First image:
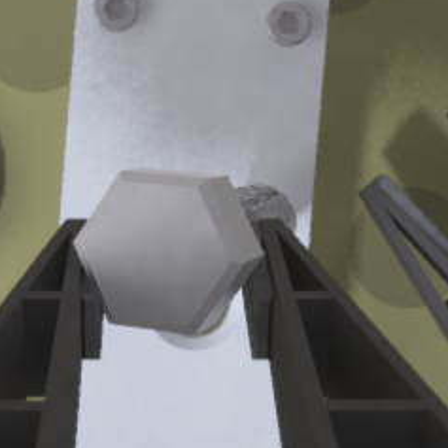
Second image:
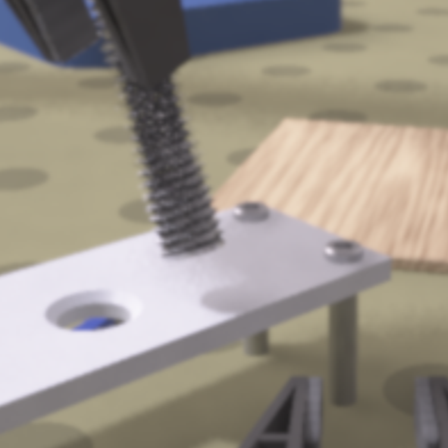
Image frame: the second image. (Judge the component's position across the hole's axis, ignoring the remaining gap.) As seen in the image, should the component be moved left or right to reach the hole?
Left
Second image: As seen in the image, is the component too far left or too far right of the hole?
Too far right
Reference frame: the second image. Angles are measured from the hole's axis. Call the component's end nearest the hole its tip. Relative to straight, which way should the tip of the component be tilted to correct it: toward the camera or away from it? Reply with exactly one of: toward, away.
away
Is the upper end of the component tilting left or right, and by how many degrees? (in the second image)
Left, 11 degrees
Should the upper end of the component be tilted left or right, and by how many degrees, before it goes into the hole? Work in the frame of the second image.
Right, 11 degrees
